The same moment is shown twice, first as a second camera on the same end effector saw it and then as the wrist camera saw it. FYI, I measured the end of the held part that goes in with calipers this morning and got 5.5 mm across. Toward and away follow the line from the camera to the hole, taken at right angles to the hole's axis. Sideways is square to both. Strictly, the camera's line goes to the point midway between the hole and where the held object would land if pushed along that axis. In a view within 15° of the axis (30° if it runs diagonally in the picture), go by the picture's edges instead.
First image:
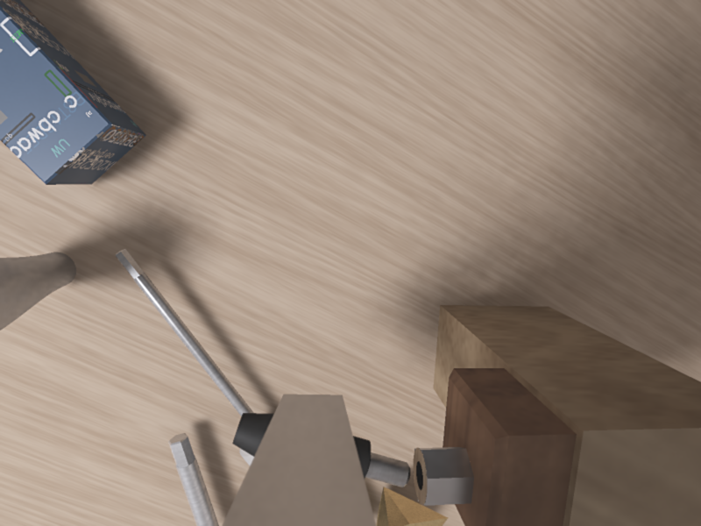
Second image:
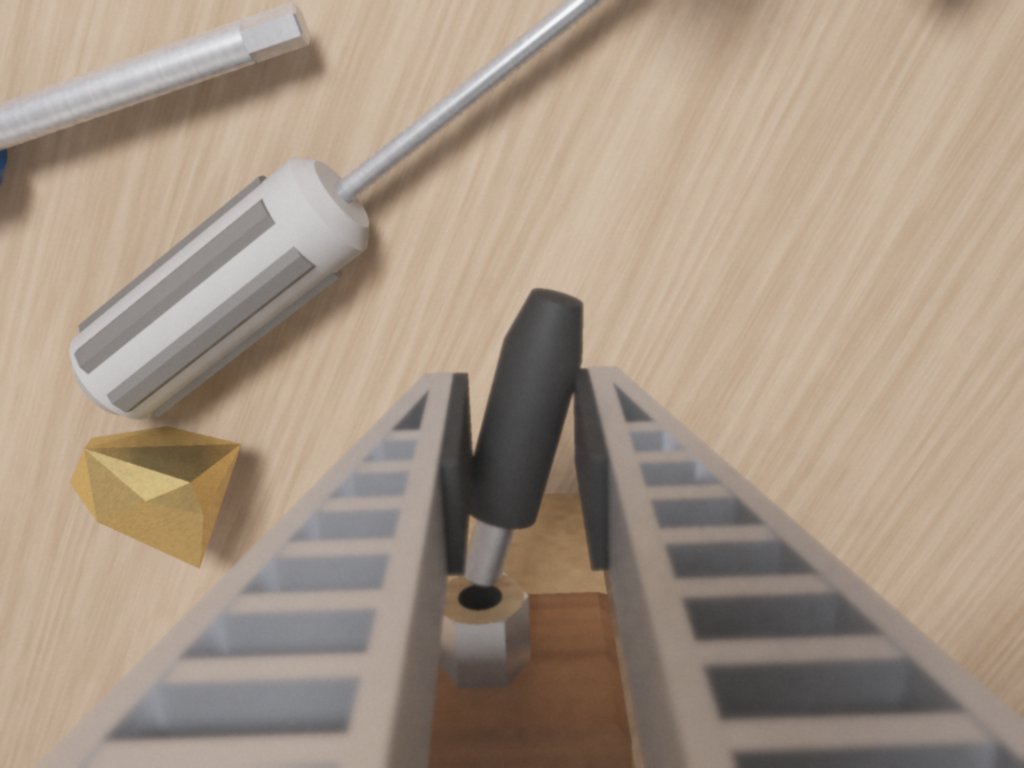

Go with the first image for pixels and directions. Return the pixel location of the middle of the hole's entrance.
(419, 475)
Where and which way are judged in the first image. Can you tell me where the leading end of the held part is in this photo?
(407, 475)
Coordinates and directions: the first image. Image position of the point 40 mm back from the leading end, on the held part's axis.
(242, 429)
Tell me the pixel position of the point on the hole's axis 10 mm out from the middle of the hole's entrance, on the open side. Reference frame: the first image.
(378, 477)
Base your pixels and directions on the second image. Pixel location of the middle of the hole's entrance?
(480, 597)
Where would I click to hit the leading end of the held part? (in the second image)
(479, 579)
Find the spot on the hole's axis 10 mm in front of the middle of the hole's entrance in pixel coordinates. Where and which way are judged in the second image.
(476, 535)
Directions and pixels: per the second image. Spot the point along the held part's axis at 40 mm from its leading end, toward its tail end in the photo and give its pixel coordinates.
(555, 305)
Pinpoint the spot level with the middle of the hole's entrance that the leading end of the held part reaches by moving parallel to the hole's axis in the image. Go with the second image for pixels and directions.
(480, 597)
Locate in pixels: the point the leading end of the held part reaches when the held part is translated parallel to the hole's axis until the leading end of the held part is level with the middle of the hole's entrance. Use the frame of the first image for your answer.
(419, 475)
